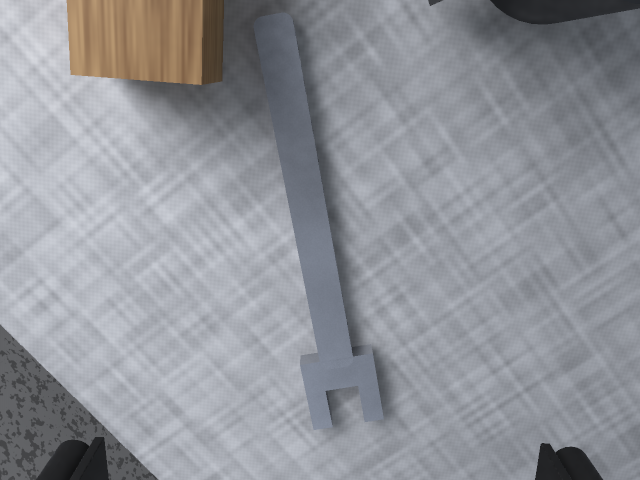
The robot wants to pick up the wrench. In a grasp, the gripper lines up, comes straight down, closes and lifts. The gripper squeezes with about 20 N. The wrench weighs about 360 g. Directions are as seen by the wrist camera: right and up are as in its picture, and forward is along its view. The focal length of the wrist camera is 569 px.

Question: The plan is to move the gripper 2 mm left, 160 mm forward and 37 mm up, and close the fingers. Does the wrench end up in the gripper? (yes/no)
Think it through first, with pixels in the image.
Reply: Open fingertips: (221, 274) and (413, 277)
Their height above the table: 6 mm
Way in: clear.
The fingers overlap it by 4 mm from their tips.
Width at the pads: 21 mm
Once gripped, the pads press on it head-on.
Weight: about 360 g
Center of mass: (317, 257), 9 mm horizontally from the middle of where it's gripped
The pads can hold that.
Answer: yes

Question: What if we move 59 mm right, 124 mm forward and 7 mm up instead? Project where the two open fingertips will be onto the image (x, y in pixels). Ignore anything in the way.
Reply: (343, 345) and (561, 349)

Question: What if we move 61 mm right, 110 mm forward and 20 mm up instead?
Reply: (350, 320) and (581, 323)
